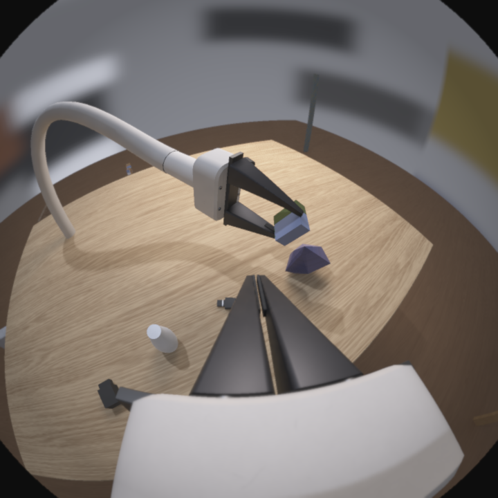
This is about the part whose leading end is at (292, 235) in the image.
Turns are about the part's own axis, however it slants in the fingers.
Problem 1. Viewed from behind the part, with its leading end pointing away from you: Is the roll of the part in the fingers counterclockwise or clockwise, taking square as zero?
counterclockwise

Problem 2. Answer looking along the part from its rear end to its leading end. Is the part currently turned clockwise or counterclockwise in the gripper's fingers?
counterclockwise

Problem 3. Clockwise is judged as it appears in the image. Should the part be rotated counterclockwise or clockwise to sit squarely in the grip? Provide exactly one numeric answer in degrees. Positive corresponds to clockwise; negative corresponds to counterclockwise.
-30.4
